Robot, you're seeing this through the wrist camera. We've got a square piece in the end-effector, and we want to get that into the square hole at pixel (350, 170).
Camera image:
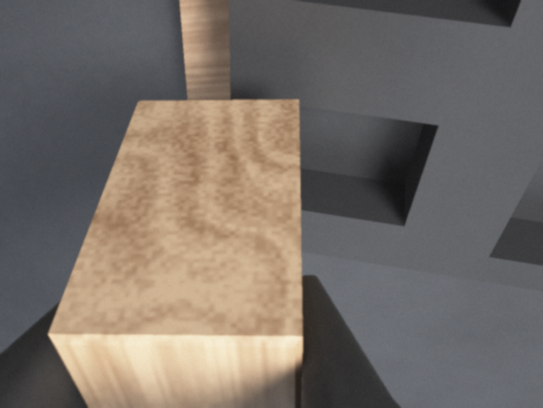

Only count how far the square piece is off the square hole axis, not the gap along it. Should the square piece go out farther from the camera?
Yes
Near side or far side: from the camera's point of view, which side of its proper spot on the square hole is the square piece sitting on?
Near side
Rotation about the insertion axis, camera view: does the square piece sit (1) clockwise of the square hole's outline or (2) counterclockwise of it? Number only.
2
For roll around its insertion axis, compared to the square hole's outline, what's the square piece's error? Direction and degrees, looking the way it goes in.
Counterclockwise 4.6°
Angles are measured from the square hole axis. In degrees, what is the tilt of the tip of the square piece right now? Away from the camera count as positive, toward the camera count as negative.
+4.5°
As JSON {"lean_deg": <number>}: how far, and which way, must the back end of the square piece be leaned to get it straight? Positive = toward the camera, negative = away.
{"lean_deg": -4.5}
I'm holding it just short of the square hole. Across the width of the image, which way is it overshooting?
To the left.
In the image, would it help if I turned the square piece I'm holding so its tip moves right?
Yes
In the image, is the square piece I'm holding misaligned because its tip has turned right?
No
